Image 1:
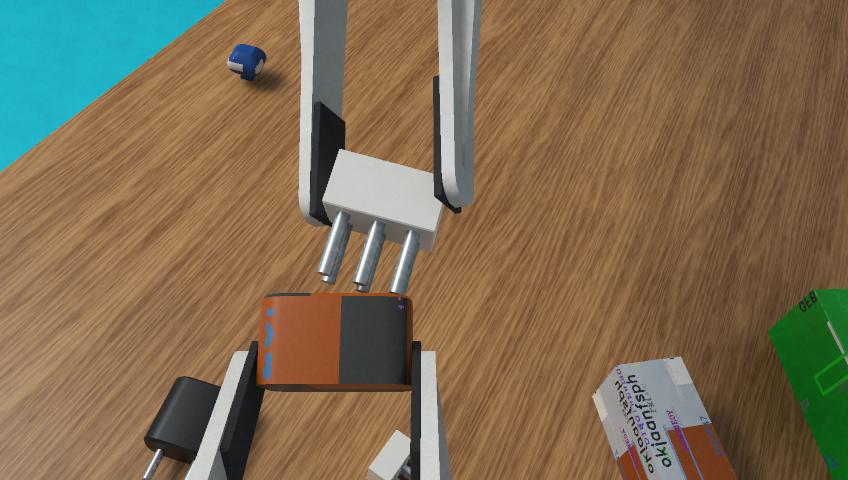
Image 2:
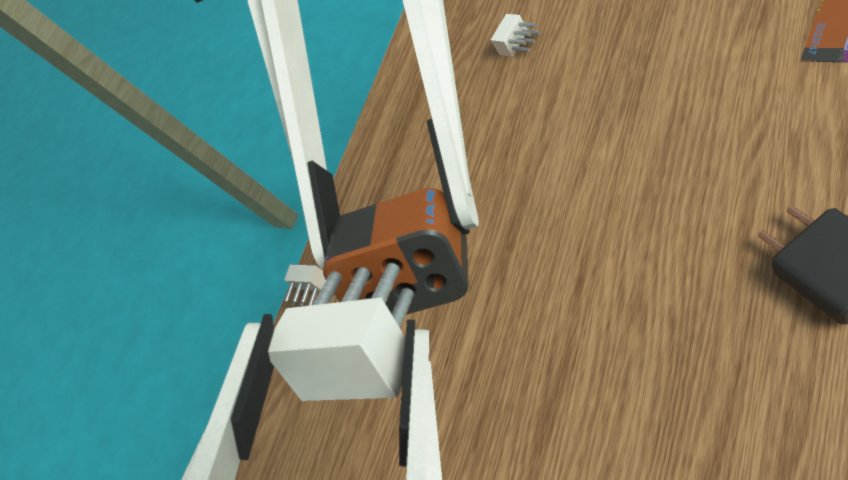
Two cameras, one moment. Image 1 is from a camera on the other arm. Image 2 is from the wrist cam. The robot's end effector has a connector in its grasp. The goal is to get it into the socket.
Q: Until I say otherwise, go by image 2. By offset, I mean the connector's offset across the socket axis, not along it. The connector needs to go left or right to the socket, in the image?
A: Right
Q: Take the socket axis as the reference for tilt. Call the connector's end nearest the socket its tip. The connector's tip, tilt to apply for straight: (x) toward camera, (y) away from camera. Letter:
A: y
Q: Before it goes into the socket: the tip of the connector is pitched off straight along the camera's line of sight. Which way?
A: Toward the lens
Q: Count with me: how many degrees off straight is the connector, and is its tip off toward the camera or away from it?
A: 7.7 degrees, toward the camera.
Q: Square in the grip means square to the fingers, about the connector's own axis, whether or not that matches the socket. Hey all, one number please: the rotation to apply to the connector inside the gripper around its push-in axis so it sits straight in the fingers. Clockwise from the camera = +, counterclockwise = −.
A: 25.7°
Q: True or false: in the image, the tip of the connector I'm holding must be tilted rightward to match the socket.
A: False
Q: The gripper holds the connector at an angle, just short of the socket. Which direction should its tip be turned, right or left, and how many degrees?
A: Left, 13.3 degrees
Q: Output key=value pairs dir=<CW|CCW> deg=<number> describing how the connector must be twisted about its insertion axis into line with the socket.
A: dir=CW deg=1.6
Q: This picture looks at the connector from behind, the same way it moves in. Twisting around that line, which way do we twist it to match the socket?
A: Clockwise.
